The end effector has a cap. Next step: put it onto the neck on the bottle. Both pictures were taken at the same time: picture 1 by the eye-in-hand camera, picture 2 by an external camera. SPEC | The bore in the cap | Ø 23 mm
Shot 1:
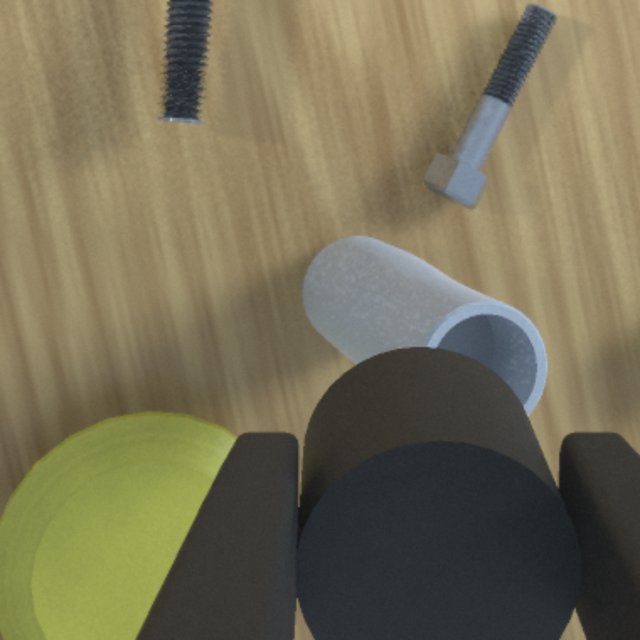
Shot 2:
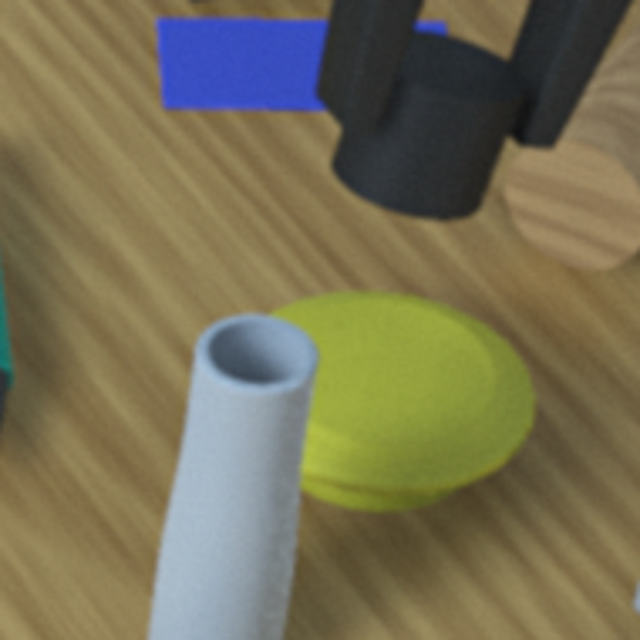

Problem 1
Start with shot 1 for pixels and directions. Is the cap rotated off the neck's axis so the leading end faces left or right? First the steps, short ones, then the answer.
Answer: Leading end at (418, 455)
20 mm back along its center line: (435, 555)
If it were straight, that would be at (485, 521)
The difference has a component of 47.2 px left
At about 9.72 px/mm, that's 47.2 / 9.72 = 4.9 mm
Its back end leans asin(4.9 / 20) = 14° that way, so its leading end points right
Answer: right
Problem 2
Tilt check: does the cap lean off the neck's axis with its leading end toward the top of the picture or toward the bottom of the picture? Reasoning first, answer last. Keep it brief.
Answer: Leading end at (418, 455)
20 mm back along its center line: (435, 555)
If it were straight, that would be at (485, 521)
The difference has a component of 32.2 px toward the bottom of the picture
At about 10.22 px/mm, that's 32.2 / 10.22 = 3.2 mm
Its back end leans asin(3.2 / 20) = 9° that way, so its leading end points toward the top of the picture
Answer: up
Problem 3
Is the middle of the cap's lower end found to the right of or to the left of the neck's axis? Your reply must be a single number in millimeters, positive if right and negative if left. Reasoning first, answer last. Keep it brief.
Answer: Leading end at (418, 455), neck at (484, 371)
Gap along the axis ≈ 34.4 mm
Pushed straight on, it lands at (344, 381)
Its miss has a component of 140.7 px left
Scale that way ≈ 6.25 px/mm
Offset = 140.7 / 6.25 = 22.5 mm
Answer: -22.5
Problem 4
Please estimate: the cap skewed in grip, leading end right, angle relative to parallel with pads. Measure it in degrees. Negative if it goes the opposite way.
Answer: 0
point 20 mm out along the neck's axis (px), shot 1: (541, 406)
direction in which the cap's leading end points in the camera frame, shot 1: [0.00, -0.17, 0.98]
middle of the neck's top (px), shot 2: (257, 352)
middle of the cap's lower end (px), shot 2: (405, 184)
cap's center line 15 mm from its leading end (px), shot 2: (433, 106)
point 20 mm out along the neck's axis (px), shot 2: (270, 266)
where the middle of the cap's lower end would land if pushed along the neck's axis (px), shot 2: (378, 335)
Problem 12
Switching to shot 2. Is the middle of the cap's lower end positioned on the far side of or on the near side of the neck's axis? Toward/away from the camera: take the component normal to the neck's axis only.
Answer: far side
